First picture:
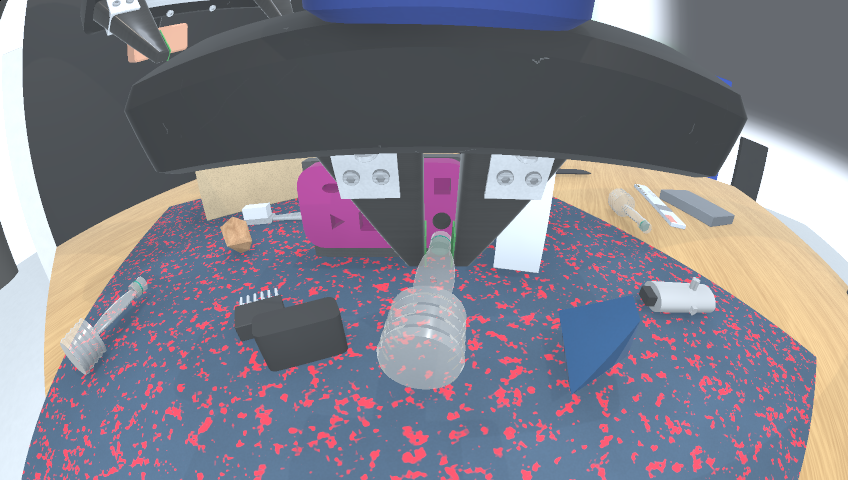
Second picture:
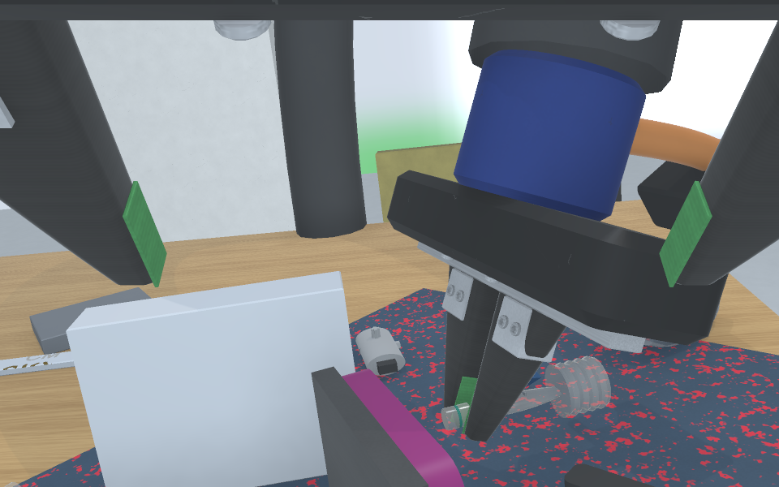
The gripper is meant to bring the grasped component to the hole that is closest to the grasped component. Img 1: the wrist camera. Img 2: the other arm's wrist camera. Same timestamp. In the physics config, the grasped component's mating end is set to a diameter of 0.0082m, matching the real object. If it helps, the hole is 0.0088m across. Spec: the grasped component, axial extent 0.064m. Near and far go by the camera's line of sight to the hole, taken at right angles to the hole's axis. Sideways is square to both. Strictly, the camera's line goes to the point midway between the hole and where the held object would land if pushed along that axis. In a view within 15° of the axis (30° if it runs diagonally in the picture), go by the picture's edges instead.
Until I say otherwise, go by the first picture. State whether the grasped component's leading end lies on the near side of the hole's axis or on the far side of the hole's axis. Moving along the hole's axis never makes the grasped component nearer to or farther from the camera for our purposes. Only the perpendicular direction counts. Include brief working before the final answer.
The first picture: tip at (441, 239), hole at (441, 221)
The second picture: tip at (444, 419), hole at (383, 443)
Let g be the gap along the axis, d the offset away from the first picture's camera, and s the offset to the right in the first picture
s ≈ -0.9 mm
In the first picture it looks 7.4 mm out along the axis: 0.4 g + 0.92 d + 0.01 s = 7.4
In the second picture it looks 24.4 mm out along the axis: 0.97 g - 0.15 d - 0.2 s = 24.4
Solving: g = 24.6 mm, d = -2.6 mm
So: near side
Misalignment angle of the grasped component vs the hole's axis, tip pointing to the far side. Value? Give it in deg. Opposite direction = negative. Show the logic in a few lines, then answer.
If it were straight, the grasped component would be seen about 27° from end-on
It's seen about 27° from end-on
Its rear end leans 27 - 27 = 0°
So: 0
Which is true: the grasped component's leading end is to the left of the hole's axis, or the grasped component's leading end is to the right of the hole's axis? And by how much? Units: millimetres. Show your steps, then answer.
Tip at (441, 239), hole at (441, 221)
Gap along the axis ≈ 24.6 mm
Pushed straight in, it lands at (439, 215)
Its miss has a component of 1.9 px left
Scale that way ≈ 2.12 px/mm
Offset = 1.9 / 2.12 = 0.9 mm
So: left, 0.9 mm
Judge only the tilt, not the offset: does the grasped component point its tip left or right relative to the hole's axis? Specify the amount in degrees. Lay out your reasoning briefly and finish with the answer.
Tip at (441, 239)
50 mm back along its center line: (426, 325)
If it were straight, that would be at (448, 326)
The difference has a component of 21.8 px left
At about 3.82 px/mm, that's 21.8 / 3.82 = 5.7 mm
Its rear end leans asin(5.7 / 50) = 7° that way, so its tip points right
So: right, 7°
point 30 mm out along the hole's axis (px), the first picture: (444, 252)
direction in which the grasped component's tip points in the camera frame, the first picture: [0.12, -0.47, 0.88]
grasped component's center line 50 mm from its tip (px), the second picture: (565, 389)
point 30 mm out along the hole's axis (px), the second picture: (456, 420)
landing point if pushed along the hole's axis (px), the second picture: (383, 438)
